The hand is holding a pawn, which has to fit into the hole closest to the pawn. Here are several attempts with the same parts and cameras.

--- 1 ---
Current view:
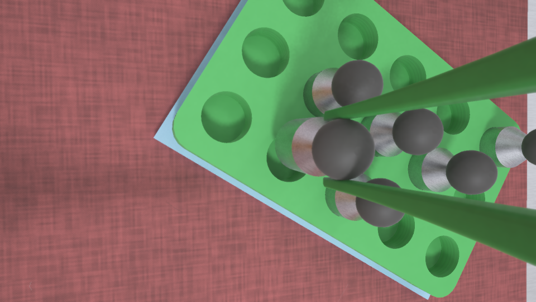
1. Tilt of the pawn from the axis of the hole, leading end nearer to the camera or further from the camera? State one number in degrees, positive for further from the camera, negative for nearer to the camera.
2
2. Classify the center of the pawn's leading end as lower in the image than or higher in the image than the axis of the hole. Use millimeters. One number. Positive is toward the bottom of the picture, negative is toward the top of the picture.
-7
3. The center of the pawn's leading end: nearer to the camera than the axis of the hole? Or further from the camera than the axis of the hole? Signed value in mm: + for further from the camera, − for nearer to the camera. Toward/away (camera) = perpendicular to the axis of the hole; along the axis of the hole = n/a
0
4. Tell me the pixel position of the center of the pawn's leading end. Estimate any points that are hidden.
(299, 144)
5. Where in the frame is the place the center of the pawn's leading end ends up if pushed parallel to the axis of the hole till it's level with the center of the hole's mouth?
(290, 144)
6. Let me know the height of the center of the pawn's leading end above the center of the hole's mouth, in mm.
11 mm

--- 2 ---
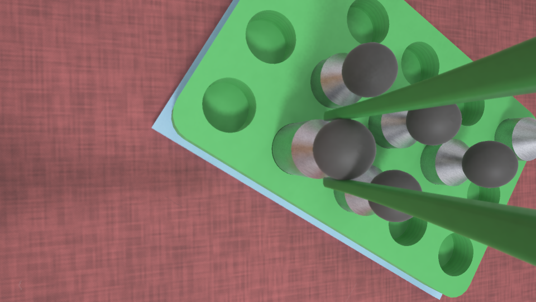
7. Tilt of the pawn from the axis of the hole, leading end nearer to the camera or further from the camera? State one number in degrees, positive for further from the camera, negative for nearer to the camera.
0
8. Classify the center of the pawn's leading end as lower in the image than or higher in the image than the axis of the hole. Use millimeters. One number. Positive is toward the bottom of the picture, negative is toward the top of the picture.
0
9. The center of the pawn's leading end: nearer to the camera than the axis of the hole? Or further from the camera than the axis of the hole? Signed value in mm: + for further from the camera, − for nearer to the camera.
0
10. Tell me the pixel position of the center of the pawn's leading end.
(296, 148)
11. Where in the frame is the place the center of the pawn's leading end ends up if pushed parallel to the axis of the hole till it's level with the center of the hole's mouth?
(296, 148)
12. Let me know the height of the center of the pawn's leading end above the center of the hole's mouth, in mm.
0 mm

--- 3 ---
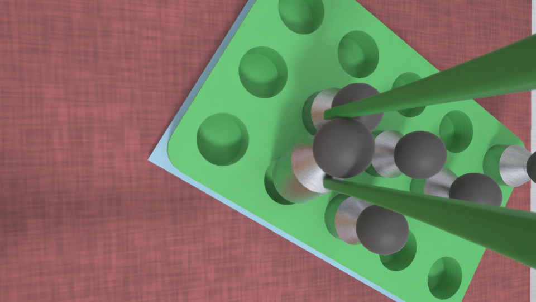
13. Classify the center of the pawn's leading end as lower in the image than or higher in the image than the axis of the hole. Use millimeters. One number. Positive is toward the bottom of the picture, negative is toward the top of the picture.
-2
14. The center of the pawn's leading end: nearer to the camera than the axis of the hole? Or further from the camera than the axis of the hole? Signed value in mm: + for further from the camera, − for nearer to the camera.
1
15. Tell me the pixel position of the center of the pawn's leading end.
(296, 177)
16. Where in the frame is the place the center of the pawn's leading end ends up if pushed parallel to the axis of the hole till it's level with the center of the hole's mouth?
(290, 176)
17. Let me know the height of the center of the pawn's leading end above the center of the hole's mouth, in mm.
8 mm

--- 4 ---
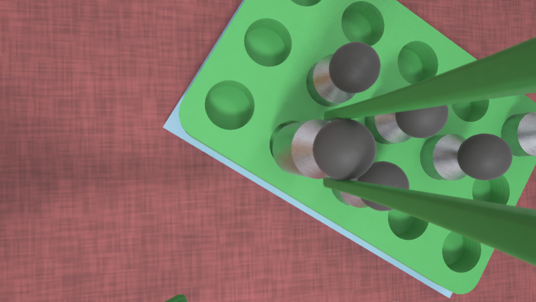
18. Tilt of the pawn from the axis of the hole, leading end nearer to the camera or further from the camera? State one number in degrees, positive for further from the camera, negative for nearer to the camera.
-6
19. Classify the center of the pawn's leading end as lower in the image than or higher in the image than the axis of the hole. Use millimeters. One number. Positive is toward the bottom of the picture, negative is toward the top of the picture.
2
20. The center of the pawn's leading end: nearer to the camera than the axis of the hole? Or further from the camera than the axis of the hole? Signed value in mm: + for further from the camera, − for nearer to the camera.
-2
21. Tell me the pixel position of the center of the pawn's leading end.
(296, 148)
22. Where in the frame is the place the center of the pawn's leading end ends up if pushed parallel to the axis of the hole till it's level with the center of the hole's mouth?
(289, 149)
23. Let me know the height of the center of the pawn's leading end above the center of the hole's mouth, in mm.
12 mm

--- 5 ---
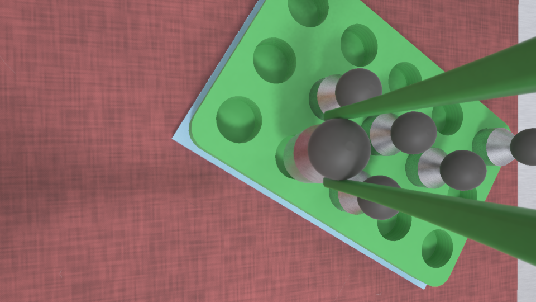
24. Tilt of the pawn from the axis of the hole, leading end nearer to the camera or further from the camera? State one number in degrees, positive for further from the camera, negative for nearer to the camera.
11
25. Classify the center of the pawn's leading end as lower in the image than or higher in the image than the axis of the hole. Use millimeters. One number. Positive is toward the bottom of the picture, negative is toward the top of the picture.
0
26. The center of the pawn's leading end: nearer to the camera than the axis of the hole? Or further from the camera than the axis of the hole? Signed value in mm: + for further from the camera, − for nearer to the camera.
-4
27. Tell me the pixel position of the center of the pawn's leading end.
(308, 157)
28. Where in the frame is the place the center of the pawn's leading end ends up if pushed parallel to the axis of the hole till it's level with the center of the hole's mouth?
(289, 156)
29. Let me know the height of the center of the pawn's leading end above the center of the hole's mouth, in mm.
25 mm

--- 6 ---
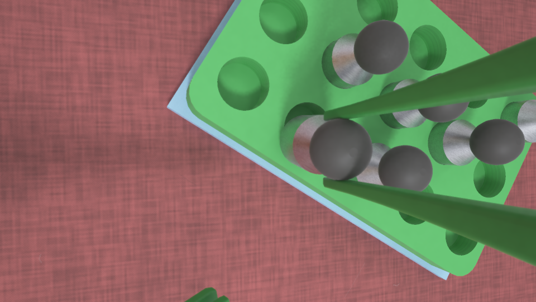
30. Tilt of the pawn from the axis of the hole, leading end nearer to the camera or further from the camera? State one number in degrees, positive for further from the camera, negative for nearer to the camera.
7
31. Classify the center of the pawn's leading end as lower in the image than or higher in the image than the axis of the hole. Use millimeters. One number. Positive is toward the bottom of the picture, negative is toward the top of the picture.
6
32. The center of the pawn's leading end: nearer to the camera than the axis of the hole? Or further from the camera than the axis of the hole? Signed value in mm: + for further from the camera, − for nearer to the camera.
-4
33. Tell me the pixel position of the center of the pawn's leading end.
(304, 140)
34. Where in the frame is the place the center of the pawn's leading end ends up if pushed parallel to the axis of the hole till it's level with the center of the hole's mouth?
(301, 141)
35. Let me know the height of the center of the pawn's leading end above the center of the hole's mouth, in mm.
3 mm

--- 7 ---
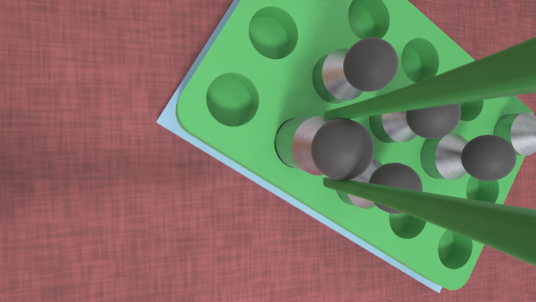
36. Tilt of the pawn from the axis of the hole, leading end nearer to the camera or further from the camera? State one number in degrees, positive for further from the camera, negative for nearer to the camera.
4
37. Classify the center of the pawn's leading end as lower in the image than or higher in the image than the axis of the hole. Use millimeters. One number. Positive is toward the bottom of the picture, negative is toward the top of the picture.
0
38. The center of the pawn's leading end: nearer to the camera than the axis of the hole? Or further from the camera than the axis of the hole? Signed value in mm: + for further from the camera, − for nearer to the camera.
0
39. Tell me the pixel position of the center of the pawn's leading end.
(300, 142)
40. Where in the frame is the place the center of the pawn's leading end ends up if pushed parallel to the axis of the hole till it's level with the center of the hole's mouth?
(298, 143)
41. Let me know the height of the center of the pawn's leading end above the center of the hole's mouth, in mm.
3 mm

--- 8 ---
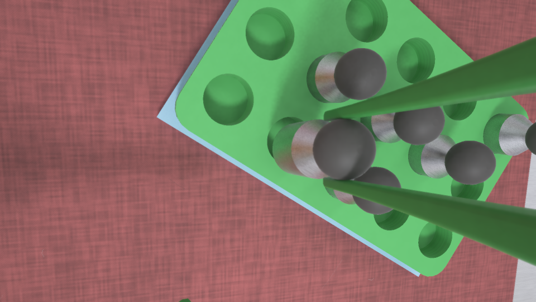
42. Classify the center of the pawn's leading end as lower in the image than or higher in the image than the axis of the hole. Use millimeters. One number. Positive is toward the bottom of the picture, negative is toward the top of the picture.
3
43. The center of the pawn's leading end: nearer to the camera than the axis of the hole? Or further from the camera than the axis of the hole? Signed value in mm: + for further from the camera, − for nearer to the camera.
-1
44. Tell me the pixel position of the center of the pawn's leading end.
(296, 148)
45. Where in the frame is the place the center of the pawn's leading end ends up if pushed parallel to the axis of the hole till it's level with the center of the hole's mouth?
(287, 145)
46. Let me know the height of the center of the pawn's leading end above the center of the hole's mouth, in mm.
13 mm
